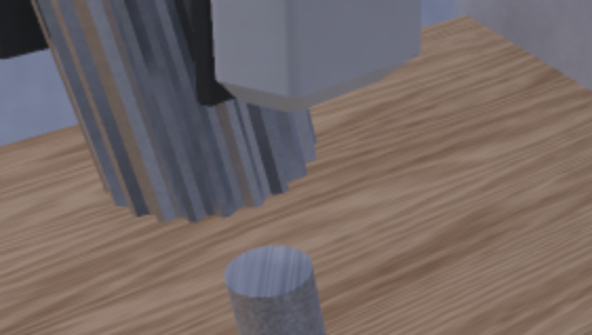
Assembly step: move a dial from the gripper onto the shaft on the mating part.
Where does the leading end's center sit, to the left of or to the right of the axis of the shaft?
left

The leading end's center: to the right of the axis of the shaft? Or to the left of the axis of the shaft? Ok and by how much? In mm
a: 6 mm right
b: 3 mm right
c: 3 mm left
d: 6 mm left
c

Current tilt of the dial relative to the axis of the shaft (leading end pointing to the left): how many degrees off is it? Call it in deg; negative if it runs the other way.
-3

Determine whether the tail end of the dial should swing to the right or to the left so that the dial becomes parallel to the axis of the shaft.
right

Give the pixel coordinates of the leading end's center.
(211, 161)

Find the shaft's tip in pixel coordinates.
(268, 270)

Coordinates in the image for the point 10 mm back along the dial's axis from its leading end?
(176, 49)

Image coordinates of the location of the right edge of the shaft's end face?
(311, 262)

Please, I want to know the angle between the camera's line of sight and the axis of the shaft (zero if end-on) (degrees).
55

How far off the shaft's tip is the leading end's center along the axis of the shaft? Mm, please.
11 mm

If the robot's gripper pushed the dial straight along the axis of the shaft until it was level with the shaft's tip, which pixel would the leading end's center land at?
(239, 273)
